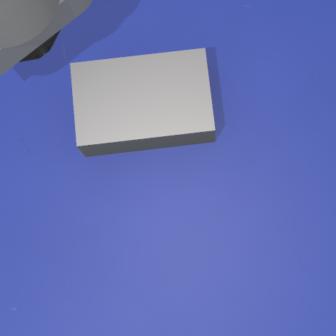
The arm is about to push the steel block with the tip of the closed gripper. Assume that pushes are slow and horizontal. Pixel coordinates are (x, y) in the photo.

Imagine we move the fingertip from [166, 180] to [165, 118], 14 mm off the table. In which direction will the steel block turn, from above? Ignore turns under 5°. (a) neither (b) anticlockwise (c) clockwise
b
